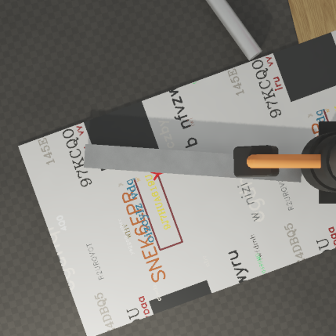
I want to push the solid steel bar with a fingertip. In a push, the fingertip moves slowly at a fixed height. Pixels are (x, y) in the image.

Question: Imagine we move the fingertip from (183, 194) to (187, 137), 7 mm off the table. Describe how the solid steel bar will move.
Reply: It slides, and turns clockwise by about 20° (seen from above).
